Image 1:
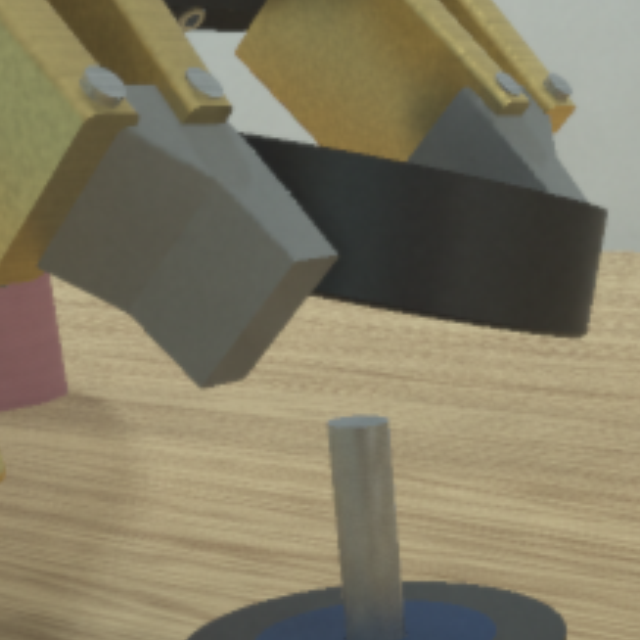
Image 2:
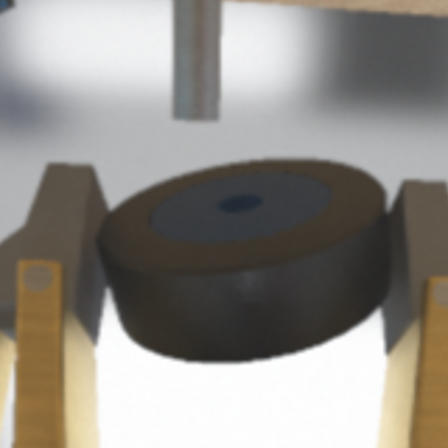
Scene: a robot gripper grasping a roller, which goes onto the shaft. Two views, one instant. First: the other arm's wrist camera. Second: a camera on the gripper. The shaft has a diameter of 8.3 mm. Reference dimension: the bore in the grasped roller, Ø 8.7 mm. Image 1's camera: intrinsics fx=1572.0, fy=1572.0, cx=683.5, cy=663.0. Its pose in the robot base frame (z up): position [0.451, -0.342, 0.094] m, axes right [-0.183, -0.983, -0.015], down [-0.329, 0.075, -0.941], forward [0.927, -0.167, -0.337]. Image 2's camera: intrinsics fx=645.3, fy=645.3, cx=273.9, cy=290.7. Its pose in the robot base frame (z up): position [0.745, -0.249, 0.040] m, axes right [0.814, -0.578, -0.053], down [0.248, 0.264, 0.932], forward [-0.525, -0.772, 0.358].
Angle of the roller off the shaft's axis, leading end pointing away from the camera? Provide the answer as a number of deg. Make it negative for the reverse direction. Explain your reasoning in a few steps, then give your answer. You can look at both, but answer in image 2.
Leading end at [239, 203]
10 mm back along its center line: [248, 251]
If it were straight, that would be at [238, 254]
The difference has a component of 1.9 px away from the camera
At about 1.6 px/mm, that's 1.9 / 1.6 = 1.2 mm
Its back end leans asin(1.2 / 10) = 7° that way, so its leading end points toward the camera
Answer: -7

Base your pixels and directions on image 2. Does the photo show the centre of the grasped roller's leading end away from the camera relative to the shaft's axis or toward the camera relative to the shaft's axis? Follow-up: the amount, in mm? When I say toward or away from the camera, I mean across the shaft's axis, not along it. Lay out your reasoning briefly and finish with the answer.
Image 2: leading end at [239, 203], shaft at [196, 119]
Image 1: leading end at [391, 302], shaft at [357, 421]
Let g be the gap along the axis, d the offset away from image 2's camera, and s the offset to the right in image 2
s ≈ 8.2 mm
In image 2 it looks 14.8 mm out along the axis: 0.99 g - 0.11 d = 14.8
In image 1 it looks 5.8 mm across the axis (right is positive): 0.75 d + 0.66 s = 5.8
Solving: g = 15.0 mm, d = 0.5 mm
Answer: Away, 0.5 mm

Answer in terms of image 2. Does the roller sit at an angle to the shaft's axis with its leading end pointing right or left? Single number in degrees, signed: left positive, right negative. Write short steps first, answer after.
Leading end at [239, 203]
10 mm back along its center line: [248, 251]
If it were straight, that would be at [238, 254]
The difference has a component of 9.9 px right
At about 5.21 px/mm, that's 9.9 / 5.21 = 1.9 mm
Its back end leans asin(1.9 / 10) = 11° that way, so its leading end points left
Answer: 11

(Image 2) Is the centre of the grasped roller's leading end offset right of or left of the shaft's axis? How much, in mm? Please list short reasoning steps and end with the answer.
Leading end at [239, 203], shaft at [196, 119]
Gap along the axis ≈ 14.9 mm
Pushed straight on, it lands at [242, 120]
Its miss has a component of 46.6 px right
Scale that way ≈ 5.7 px/mm
Offset = 46.6 / 5.7 = 8.2 mm
Answer: Right, 8.2 mm
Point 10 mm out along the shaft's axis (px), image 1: [351, 346]
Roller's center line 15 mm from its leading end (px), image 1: [407, 189]
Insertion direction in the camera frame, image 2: [0.05, -0.93, -0.36]
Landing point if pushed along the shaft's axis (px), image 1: [399, 411]

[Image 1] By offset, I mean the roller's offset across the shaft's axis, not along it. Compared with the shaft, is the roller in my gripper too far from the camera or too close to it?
It's too far from the camera.
